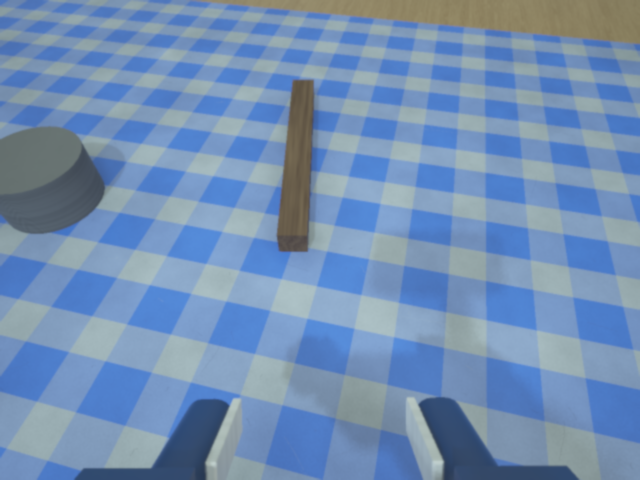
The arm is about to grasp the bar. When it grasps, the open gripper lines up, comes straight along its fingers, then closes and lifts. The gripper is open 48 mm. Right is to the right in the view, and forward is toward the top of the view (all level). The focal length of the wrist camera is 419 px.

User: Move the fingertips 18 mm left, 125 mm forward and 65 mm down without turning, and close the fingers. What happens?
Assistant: The fingers miss it, and close on air.

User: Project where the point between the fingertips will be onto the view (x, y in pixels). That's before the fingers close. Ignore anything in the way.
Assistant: (293, 230)

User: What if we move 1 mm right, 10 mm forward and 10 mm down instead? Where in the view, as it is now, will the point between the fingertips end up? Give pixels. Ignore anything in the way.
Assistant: (325, 390)

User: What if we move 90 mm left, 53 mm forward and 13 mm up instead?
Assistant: (65, 246)

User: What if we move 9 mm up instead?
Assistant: (323, 404)

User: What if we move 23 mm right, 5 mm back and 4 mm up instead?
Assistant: (406, 428)

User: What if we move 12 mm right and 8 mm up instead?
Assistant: (368, 404)

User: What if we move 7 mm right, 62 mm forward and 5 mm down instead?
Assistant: (340, 254)
